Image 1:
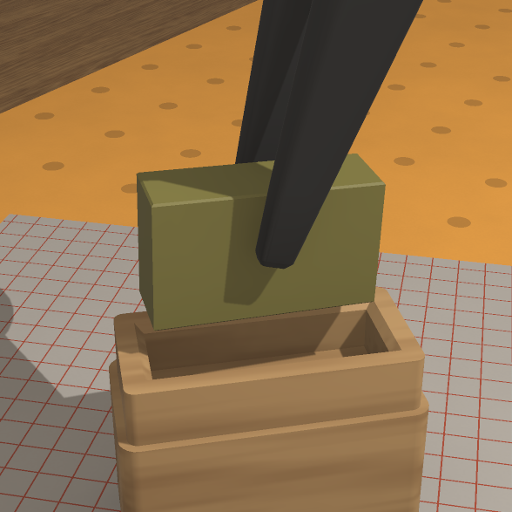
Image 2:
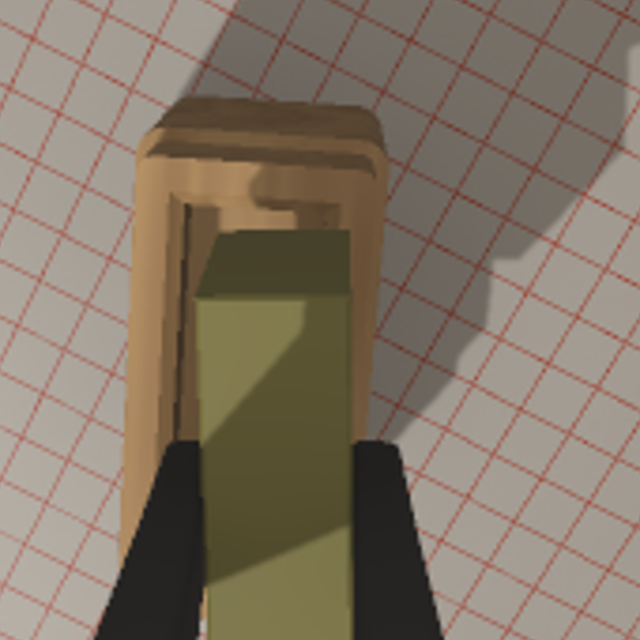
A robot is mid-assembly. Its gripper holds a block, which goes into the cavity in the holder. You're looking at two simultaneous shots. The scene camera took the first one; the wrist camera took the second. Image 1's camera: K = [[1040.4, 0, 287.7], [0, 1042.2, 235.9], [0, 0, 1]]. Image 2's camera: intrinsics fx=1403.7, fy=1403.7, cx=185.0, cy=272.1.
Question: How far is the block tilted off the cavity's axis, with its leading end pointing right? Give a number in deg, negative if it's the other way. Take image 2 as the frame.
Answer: 0
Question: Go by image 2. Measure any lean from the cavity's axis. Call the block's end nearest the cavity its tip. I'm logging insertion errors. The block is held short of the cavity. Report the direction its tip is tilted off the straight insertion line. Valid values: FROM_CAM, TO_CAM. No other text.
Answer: TO_CAM
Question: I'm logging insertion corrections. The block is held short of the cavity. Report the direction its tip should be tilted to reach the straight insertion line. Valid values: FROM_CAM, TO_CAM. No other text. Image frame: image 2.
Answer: FROM_CAM
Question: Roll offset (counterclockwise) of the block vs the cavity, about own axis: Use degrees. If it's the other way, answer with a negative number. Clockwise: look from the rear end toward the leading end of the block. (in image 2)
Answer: 5
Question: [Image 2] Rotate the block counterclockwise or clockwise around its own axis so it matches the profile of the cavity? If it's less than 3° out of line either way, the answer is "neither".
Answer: Clockwise
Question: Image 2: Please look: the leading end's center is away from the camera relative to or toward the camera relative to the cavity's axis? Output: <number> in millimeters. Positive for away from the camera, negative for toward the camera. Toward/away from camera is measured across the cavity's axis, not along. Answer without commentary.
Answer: -1.3
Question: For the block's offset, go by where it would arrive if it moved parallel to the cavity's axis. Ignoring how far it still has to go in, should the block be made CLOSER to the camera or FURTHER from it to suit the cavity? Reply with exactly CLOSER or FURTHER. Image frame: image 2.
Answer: FURTHER
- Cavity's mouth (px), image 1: (265, 336)
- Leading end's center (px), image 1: (257, 298)
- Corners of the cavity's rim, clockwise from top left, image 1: (143, 326), (366, 302), (390, 346), (152, 374)
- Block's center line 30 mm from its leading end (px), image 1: (261, 181)
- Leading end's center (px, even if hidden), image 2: (288, 417)
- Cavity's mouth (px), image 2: (241, 402)
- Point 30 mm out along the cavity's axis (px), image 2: (224, 484)
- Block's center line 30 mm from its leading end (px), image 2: (277, 513)
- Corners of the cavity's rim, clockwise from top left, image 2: (182, 206), (325, 216), (296, 586), (163, 573)
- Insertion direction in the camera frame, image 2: [0.11, -0.24, 0.96]
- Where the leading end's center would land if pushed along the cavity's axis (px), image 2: (290, 401)
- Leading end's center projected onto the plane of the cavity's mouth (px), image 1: (257, 321)
